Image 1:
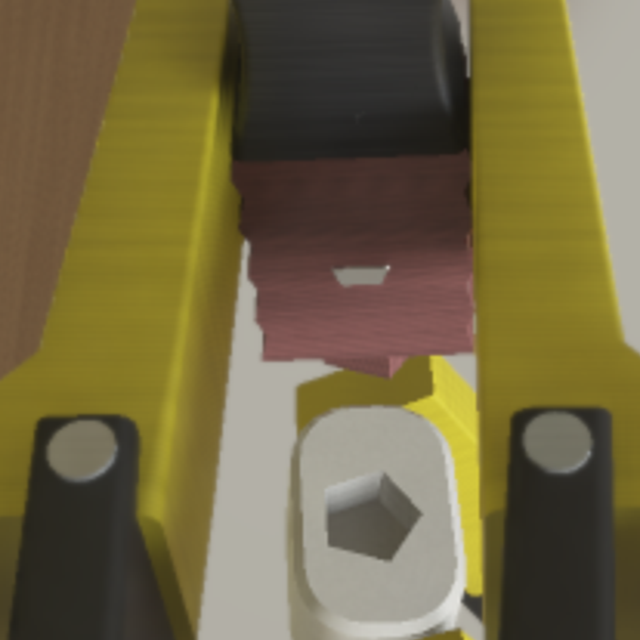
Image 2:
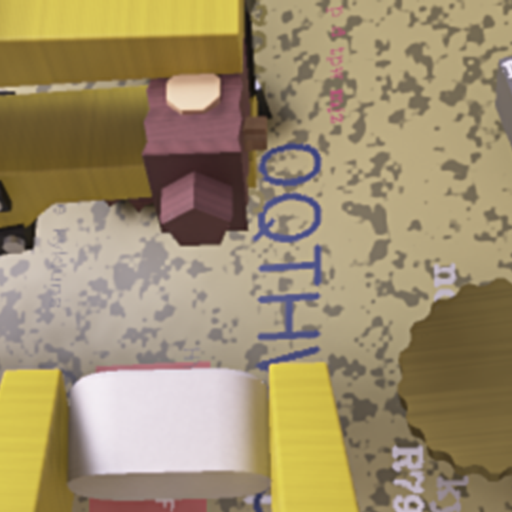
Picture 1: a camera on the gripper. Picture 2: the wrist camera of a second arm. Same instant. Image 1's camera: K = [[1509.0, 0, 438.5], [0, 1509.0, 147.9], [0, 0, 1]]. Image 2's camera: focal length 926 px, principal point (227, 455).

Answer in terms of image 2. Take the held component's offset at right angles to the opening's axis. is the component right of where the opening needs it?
yes

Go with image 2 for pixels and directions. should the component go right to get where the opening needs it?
no

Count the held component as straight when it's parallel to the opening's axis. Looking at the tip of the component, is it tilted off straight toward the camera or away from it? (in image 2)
Toward

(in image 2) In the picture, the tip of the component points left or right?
left

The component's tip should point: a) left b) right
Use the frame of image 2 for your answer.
b

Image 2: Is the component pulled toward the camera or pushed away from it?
pushed

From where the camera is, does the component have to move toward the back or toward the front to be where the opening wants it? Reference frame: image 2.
front

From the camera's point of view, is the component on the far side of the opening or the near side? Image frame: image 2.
The far side
